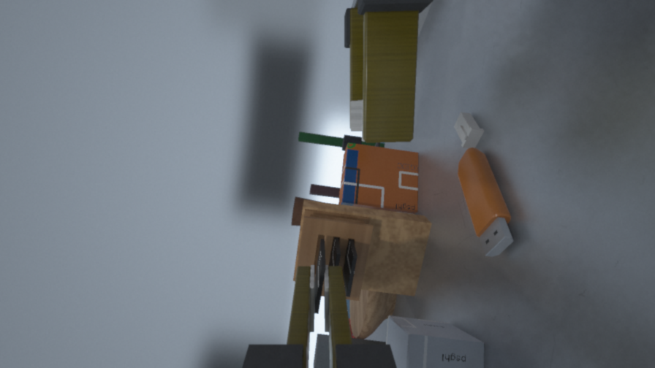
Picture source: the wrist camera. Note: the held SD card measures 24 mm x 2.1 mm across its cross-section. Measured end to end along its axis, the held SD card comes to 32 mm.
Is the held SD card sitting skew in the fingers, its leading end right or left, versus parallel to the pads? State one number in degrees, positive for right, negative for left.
0

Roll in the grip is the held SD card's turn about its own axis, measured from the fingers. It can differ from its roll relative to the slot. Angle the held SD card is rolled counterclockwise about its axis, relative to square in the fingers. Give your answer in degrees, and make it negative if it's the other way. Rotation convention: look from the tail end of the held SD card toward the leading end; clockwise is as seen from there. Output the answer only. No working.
-8
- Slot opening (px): [319, 255]
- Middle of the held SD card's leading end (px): [319, 258]
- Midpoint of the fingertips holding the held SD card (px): [319, 285]
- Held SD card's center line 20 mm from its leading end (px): [319, 277]
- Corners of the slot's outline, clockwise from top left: [319, 235], [324, 235], [318, 275], [313, 274]
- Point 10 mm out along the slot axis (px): [319, 264]
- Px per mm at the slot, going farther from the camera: 1.6
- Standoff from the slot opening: 6.5 mm
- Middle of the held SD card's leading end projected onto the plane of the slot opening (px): [319, 253]
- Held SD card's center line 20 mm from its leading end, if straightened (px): [319, 277]
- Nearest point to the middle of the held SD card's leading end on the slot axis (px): [319, 261]
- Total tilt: 0 degrees
